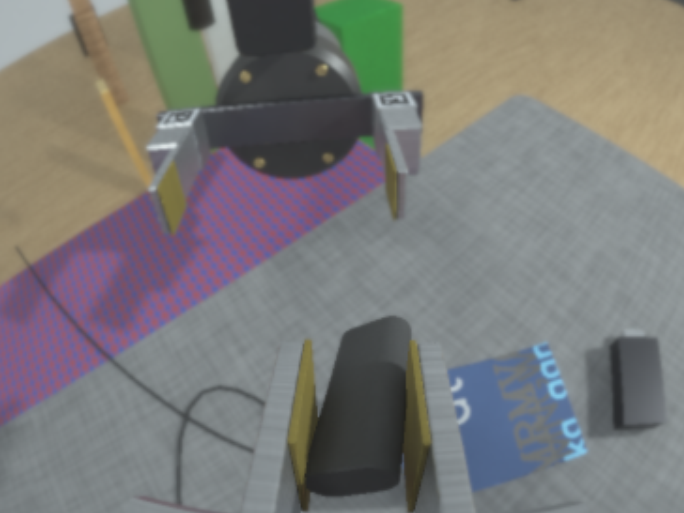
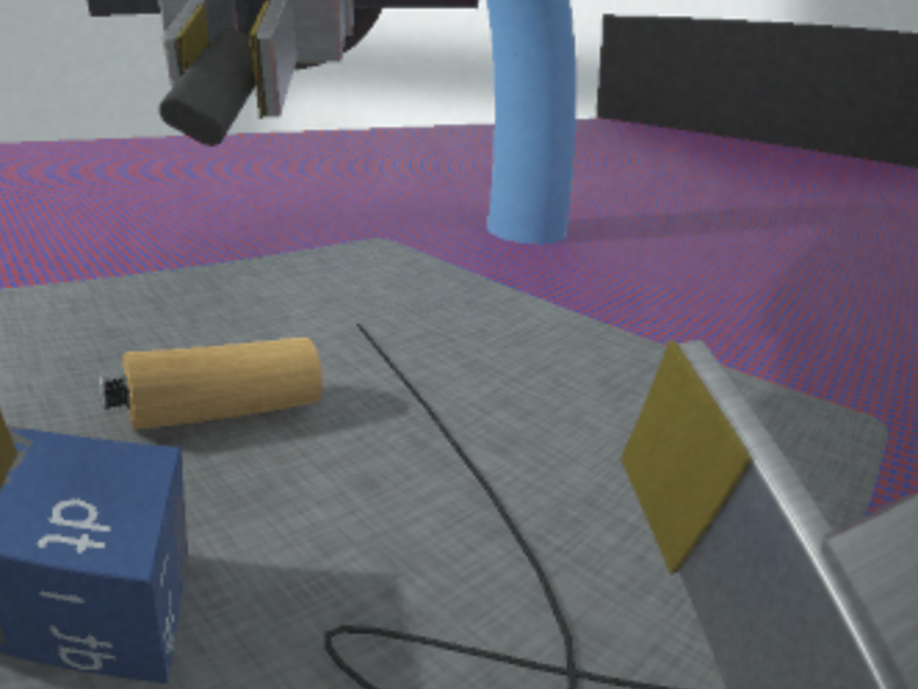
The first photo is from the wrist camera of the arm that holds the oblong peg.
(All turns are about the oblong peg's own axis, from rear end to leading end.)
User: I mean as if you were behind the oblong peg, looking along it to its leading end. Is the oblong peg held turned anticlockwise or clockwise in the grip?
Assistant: Anticlockwise
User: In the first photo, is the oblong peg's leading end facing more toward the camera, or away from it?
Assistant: Away
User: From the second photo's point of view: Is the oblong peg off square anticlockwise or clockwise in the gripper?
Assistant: Clockwise
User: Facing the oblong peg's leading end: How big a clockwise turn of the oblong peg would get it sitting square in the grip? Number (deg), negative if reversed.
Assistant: -29.3
